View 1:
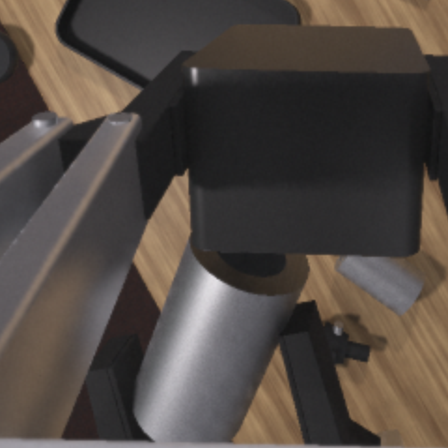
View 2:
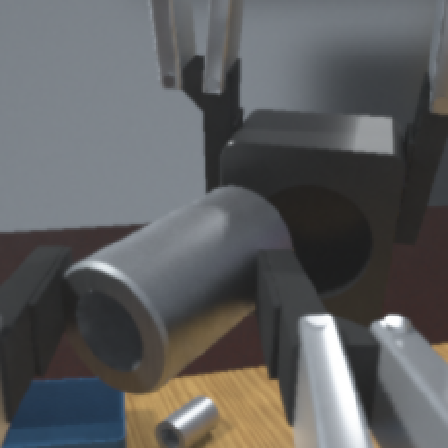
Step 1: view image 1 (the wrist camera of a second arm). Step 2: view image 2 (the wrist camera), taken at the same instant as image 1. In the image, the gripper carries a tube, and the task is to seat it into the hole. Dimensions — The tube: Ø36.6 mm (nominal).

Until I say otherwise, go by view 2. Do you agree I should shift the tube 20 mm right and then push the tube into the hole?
No. Swing the tube's rear end 20° right and 7° closer to the camera, pivoting on its leading end. Then make that move, and slide it straight in.
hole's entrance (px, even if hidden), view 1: (319, 195)
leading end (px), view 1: (251, 251)
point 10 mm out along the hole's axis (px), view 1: (319, 226)
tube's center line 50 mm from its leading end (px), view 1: (198, 380)
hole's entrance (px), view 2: (307, 245)
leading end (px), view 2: (240, 243)
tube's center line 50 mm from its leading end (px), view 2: (134, 315)
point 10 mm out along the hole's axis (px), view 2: (304, 258)
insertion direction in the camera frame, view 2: [0.25, -0.46, 0.85]
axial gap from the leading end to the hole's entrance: 16 mm
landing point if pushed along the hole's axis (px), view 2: (249, 223)
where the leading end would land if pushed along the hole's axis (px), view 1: (249, 201)
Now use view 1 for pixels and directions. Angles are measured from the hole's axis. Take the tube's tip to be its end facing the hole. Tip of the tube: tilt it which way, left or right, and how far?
21° to the left
